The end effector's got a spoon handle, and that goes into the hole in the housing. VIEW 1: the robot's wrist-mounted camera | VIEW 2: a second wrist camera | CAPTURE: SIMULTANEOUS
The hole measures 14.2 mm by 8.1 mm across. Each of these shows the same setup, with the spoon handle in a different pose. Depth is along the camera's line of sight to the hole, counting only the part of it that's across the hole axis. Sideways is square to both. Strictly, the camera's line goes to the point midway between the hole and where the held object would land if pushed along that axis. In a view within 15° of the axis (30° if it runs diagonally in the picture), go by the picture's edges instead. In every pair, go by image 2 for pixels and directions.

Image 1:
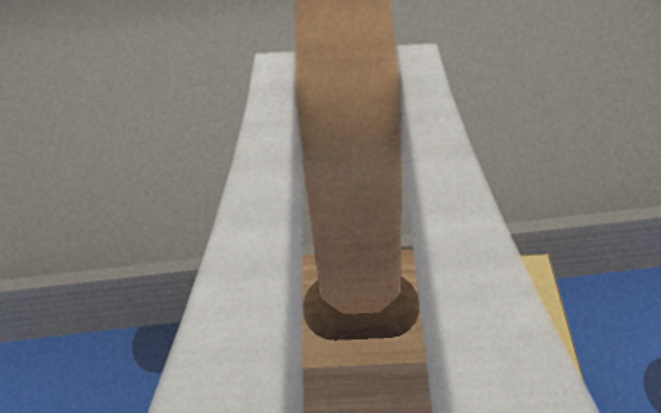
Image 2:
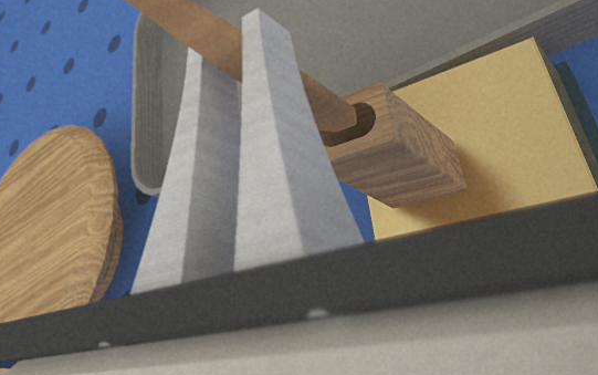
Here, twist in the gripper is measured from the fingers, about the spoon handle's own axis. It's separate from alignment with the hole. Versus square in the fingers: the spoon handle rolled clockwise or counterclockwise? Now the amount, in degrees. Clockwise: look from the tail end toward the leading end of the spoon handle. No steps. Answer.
0°

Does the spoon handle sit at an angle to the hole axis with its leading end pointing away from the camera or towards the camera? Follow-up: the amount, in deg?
0°

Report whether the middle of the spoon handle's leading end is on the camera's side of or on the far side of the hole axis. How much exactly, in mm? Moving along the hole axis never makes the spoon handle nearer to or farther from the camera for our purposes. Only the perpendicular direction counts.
0.0 mm

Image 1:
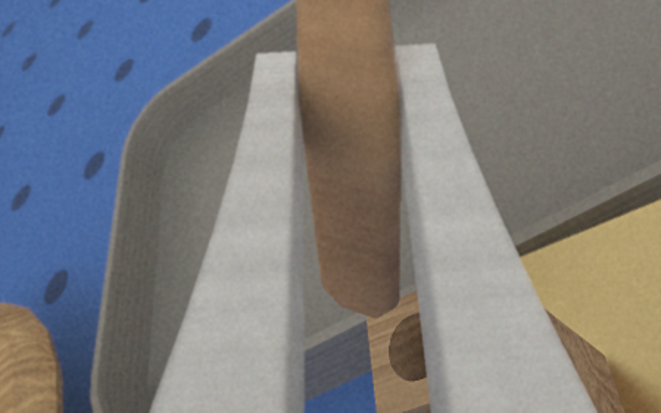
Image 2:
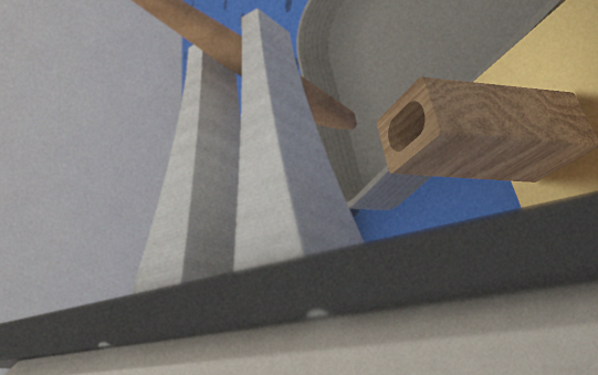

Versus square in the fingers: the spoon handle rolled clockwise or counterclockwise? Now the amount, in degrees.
22° clockwise

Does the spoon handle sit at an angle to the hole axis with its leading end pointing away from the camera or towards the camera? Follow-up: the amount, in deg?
29° away

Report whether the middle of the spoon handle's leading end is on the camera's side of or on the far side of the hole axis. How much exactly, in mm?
2.3 mm to the far side

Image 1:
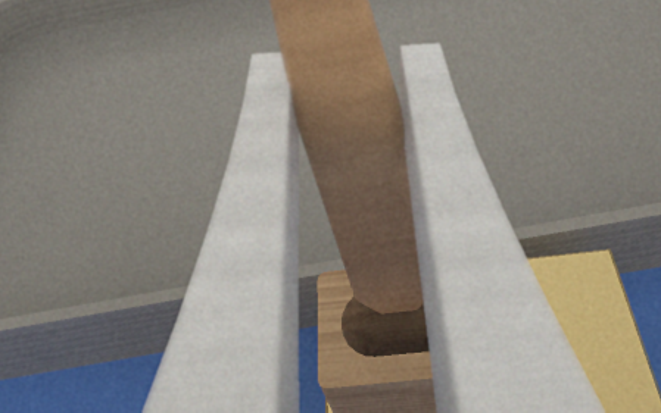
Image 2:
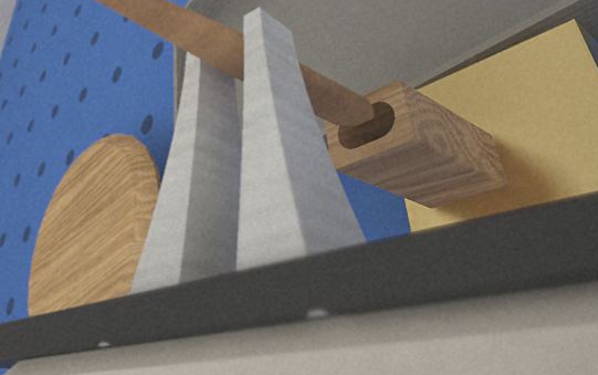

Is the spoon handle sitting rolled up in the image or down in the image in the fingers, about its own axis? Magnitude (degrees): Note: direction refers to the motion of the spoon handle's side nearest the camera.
0°

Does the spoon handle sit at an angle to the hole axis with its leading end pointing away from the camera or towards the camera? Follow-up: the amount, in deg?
0°

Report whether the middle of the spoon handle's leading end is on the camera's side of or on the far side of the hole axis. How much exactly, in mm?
1.3 mm to the far side

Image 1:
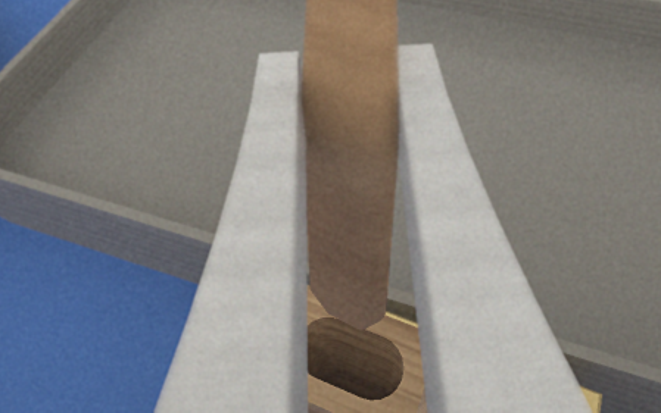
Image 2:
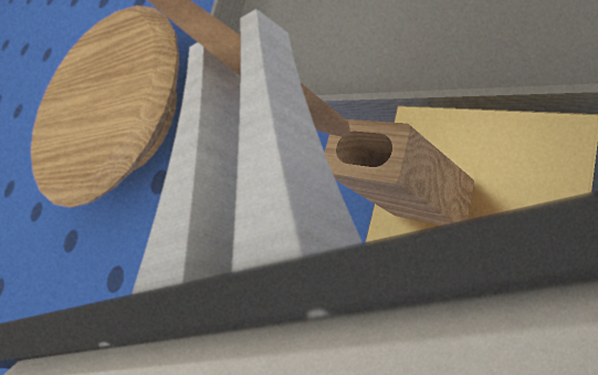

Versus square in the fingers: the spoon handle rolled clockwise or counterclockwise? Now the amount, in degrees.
29° clockwise

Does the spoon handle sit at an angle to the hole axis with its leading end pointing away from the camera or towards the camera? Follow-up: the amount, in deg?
1° away

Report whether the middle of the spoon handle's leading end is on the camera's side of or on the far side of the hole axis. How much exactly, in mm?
0.1 mm to the camera's side

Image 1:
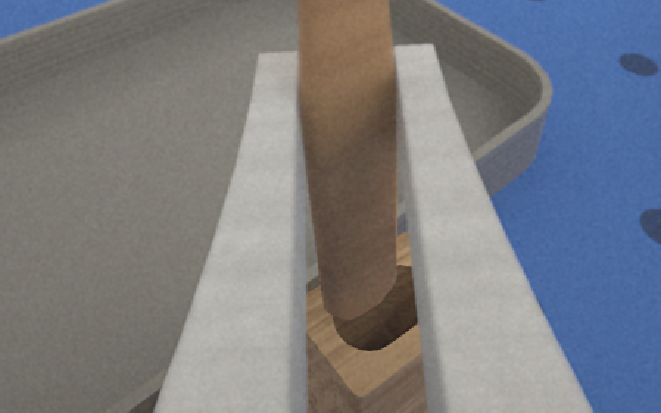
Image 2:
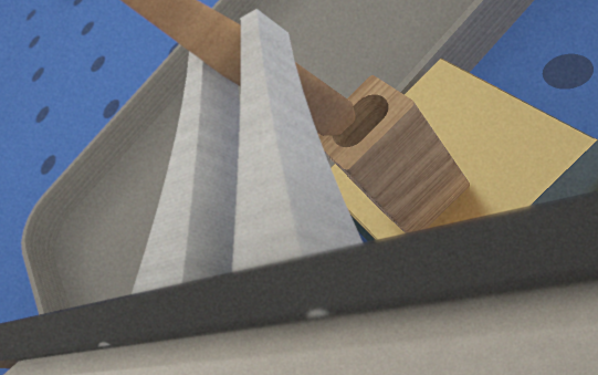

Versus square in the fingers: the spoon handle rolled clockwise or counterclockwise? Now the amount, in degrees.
27° counterclockwise

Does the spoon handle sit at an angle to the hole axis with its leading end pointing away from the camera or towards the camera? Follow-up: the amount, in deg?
5° away

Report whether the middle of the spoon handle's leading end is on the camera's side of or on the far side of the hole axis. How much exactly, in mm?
1.1 mm to the far side

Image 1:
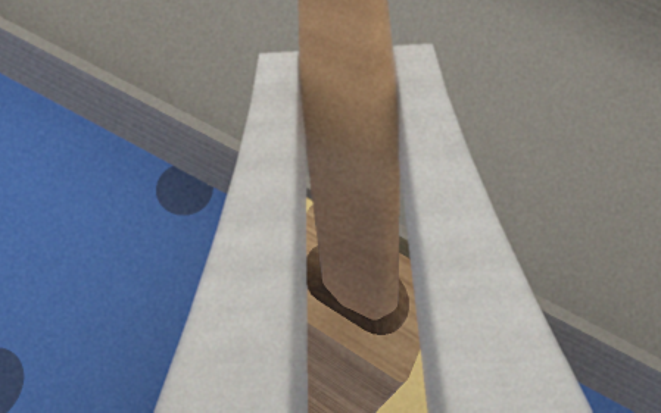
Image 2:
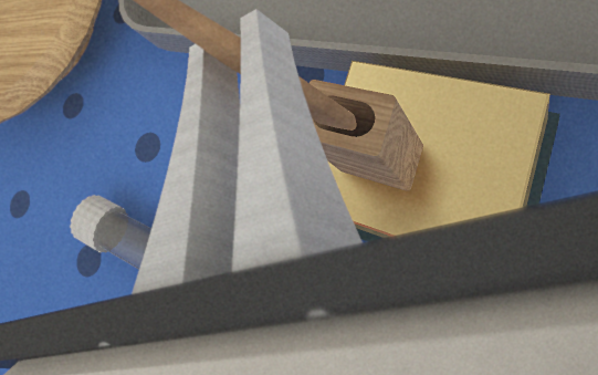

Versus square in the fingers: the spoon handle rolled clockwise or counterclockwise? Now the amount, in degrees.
29° clockwise

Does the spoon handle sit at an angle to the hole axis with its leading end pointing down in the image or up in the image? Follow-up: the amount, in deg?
6° down

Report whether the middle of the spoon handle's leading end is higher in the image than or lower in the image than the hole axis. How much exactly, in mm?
2.4 mm lower
